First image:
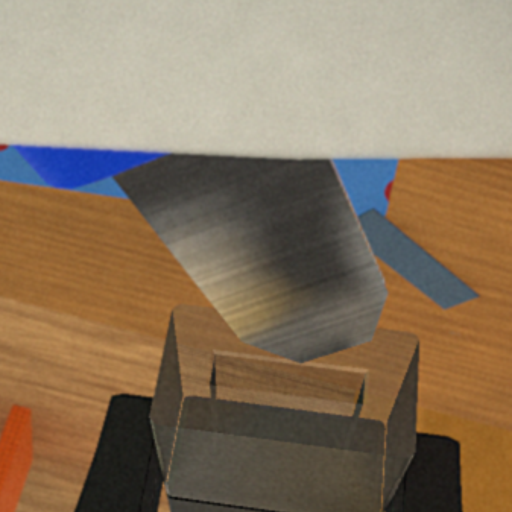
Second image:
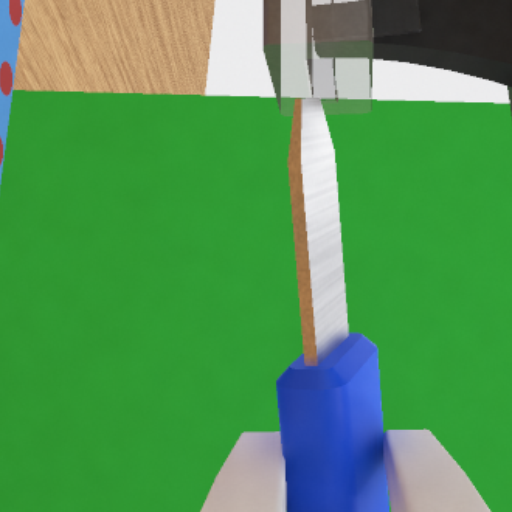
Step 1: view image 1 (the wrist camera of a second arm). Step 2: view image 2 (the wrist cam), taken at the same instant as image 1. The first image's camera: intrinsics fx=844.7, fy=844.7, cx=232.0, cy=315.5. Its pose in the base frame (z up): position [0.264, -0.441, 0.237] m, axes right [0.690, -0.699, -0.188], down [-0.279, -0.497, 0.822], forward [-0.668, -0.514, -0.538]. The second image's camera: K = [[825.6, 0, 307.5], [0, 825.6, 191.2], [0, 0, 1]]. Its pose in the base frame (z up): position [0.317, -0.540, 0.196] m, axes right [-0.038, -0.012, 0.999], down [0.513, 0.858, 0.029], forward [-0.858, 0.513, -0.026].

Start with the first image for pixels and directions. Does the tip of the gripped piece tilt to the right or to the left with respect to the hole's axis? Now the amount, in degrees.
Right, 21 deg
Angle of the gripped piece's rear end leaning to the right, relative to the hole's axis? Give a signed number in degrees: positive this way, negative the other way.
-21
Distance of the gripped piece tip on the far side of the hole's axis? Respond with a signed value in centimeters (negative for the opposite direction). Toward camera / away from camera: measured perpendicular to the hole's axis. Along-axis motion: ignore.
0.21
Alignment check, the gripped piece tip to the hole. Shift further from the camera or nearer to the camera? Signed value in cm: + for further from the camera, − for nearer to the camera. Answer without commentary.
-0.21
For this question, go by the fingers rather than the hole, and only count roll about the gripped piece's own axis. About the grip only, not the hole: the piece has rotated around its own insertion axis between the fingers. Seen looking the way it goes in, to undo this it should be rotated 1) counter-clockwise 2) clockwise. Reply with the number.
2
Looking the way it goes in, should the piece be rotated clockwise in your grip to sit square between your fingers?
Yes
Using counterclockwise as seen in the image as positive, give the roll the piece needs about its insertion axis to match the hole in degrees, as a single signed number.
-17
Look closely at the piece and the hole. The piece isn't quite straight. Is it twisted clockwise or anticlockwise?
anticlockwise
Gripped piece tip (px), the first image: (334, 348)
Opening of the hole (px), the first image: (287, 376)
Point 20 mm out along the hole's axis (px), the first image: (301, 269)
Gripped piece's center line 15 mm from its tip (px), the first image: (287, 269)
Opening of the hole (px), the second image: (322, 82)
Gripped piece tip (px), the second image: (307, 98)
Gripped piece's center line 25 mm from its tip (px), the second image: (322, 277)
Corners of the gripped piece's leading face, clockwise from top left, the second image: (295, 98), (301, 98), (319, 97), (313, 97)
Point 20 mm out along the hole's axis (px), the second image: (324, 219)
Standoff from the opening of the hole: 0.40 cm
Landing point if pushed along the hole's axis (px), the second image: (307, 71)
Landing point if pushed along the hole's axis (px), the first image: (330, 366)
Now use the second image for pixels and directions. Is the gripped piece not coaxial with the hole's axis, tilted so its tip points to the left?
Yes
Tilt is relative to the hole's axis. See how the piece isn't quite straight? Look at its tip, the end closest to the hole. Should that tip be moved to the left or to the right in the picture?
Right
